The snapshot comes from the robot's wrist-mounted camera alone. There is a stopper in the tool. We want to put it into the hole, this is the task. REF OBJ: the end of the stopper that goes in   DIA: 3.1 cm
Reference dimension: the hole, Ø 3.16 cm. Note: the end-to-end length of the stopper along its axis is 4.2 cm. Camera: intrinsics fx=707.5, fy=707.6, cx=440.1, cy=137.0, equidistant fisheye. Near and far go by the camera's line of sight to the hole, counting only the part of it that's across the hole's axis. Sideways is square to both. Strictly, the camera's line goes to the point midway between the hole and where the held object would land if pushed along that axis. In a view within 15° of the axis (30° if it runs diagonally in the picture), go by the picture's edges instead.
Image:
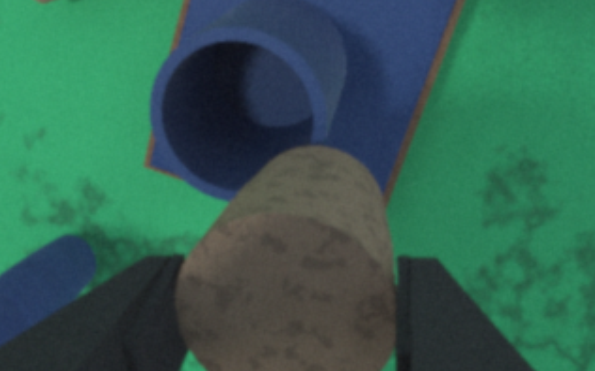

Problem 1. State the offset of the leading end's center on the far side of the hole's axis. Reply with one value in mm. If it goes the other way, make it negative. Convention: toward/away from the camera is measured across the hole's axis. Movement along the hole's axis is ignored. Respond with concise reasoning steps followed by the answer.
Leading end at (316, 210), hole at (235, 118)
Gap along the axis ≈ 5.0 mm
Pushed straight in, it lands at (319, 200)
Its miss has a component of 37.7 px to the far side
Scale that way ≈ 4.56 px/mm
Offset = 37.7 / 4.56 = 8.3 mm
Answer: +8.3
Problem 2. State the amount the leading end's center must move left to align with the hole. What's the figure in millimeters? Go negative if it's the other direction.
+22.4
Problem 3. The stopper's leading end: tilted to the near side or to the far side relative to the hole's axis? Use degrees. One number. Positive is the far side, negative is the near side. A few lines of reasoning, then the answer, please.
If it were straight, the stopper would be seen about 26° from end-on
It's seen about 23° from end-on
Its tail end leans 26 - 23 = 3° to the near side, so its leading end points to the far side
Answer: +3
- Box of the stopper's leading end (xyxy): [251, 146, 383, 271]
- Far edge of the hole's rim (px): (207, 183)
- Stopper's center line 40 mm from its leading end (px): (286, 310)
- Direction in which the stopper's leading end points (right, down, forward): [-0.05, -0.27, 0.96]
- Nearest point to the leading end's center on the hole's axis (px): (229, 126)
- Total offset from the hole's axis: 23.9 mm
